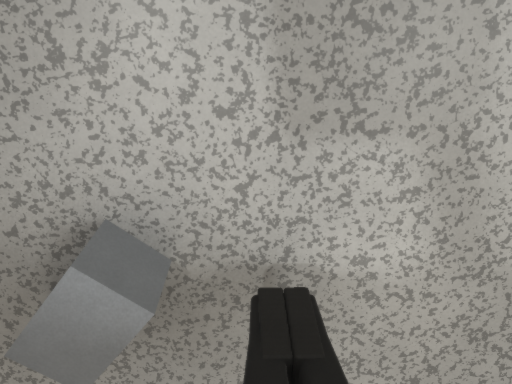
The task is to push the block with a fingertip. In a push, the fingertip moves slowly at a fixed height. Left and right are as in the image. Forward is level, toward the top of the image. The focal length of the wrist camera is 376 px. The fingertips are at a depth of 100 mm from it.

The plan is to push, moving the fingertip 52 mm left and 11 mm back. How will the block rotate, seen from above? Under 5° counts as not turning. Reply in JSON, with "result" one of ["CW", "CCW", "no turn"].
{"result": "CW"}

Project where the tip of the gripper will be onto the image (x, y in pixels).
[90, 345]

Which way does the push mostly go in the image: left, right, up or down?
left

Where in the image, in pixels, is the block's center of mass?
[94, 304]

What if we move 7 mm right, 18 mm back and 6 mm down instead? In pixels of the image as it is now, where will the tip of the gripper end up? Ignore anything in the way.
[303, 342]
